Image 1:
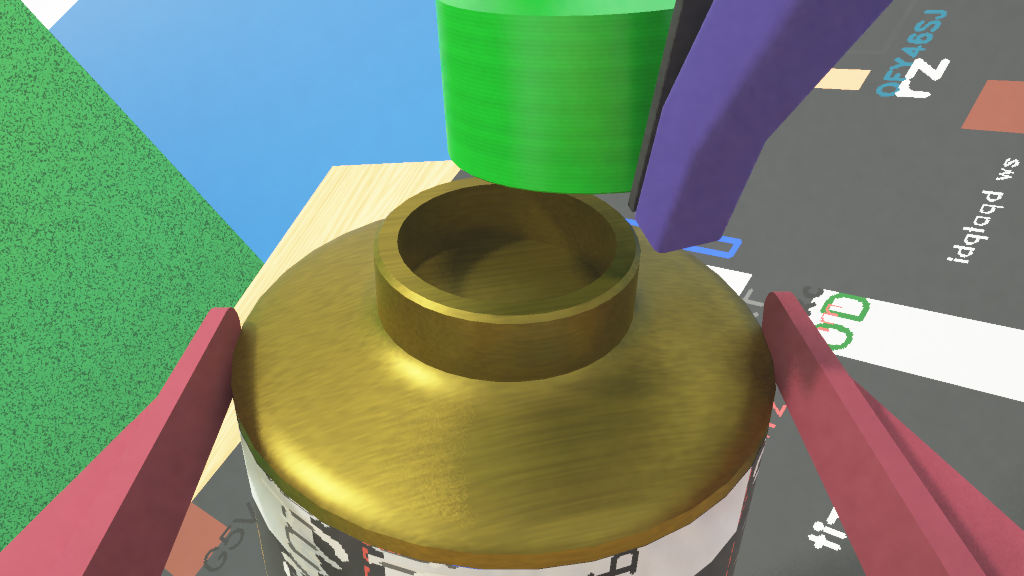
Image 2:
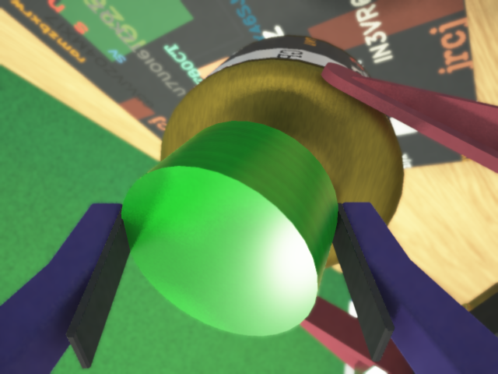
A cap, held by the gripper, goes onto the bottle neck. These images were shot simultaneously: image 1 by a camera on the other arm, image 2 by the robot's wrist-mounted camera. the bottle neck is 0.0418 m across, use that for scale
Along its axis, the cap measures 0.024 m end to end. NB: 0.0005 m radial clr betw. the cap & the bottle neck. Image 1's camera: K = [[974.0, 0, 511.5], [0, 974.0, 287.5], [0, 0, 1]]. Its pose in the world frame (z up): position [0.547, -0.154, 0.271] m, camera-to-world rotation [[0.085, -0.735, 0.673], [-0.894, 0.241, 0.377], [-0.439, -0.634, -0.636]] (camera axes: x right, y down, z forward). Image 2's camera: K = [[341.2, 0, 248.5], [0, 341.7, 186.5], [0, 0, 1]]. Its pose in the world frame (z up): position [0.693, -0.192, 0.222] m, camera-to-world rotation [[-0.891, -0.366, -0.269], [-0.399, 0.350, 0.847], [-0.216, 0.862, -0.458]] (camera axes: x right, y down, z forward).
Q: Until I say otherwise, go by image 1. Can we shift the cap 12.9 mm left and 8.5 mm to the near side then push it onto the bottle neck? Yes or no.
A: No. Tilt the cap's tail end 5° right and 9° to the near side, pivoting on its leading end. Then make that move, and slide it straight on.
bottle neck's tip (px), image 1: (507, 238)
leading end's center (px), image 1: (595, 142)
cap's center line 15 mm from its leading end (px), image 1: (593, 44)
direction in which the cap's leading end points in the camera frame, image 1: [0.05, 0.90, 0.44]
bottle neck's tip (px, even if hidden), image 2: (264, 219)
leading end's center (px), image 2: (251, 202)
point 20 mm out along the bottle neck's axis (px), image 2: (253, 263)
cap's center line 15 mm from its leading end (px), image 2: (227, 236)
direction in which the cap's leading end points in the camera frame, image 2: [0.37, -0.50, 0.78]
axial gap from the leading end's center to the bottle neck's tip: 13.0 mm
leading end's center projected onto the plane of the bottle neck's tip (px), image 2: (259, 177)
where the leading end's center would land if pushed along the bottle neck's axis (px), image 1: (589, 213)

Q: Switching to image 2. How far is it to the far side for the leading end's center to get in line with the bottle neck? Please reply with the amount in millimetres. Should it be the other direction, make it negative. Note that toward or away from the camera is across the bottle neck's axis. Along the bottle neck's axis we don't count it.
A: 14.5

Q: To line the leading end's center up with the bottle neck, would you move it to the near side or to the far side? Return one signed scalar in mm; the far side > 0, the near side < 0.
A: 14.5
